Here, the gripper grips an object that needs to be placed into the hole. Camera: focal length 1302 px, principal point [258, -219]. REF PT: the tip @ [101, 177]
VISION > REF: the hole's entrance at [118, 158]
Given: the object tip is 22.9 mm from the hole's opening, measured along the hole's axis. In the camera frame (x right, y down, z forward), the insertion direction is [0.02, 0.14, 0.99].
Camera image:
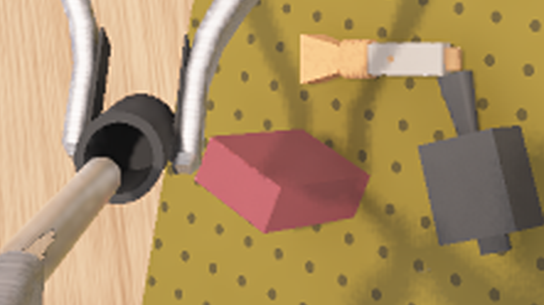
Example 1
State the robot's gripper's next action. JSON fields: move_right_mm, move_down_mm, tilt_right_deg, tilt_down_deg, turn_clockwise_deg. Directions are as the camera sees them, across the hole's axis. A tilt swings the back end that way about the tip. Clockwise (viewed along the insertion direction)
{"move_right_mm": 0.0, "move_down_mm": 0.0, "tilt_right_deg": 0, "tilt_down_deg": 0, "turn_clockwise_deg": 0}
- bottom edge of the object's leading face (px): [100, 198]
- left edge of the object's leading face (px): [81, 177]
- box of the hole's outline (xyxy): [83, 122, 153, 194]
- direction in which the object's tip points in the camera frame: [0.02, 0.14, 0.99]
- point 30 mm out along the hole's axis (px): [94, 184]
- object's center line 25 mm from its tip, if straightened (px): [77, 204]
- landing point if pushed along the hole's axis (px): [118, 158]
